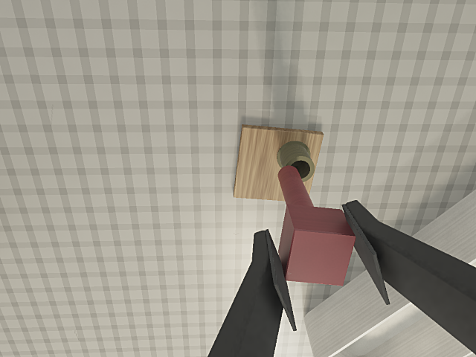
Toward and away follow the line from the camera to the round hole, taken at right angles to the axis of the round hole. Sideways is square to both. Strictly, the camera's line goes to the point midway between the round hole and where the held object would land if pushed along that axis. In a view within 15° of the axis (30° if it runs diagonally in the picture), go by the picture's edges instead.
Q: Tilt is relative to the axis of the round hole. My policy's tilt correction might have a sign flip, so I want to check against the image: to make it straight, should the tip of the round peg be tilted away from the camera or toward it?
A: The tip should be tilted toward the camera.

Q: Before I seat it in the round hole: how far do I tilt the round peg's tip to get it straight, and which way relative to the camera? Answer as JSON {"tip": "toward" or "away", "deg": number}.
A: {"tip": "toward", "deg": 6}

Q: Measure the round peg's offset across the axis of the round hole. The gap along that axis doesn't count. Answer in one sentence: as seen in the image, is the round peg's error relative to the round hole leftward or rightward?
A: Its error is leftward.

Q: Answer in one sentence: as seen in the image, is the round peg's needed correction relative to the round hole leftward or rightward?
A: Its needed correction is rightward.

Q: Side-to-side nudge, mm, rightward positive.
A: 8 mm
